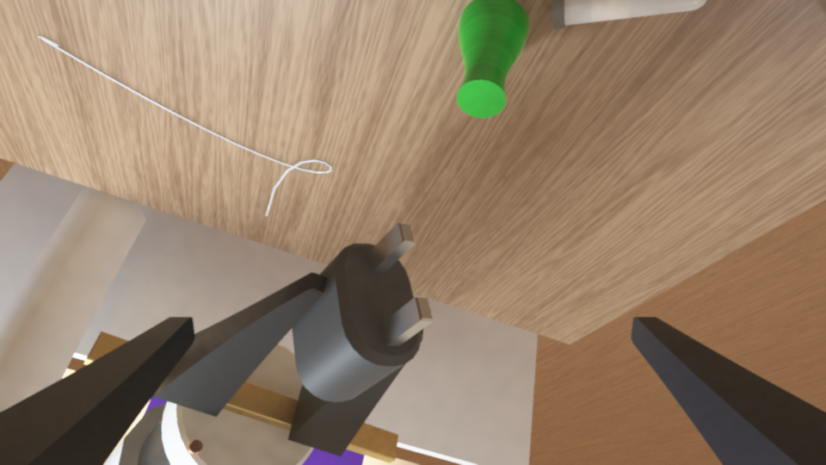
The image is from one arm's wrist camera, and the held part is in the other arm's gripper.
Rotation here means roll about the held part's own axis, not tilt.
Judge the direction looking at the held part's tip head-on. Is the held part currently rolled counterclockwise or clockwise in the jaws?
Counterclockwise
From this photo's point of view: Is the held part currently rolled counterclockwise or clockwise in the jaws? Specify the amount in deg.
Counterclockwise, 21.2 degrees
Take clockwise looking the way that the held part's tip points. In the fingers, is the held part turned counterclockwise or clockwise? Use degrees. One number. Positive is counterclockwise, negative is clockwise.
-21.2
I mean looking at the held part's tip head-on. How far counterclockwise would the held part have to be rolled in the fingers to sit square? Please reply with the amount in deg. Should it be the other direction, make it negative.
-21.2
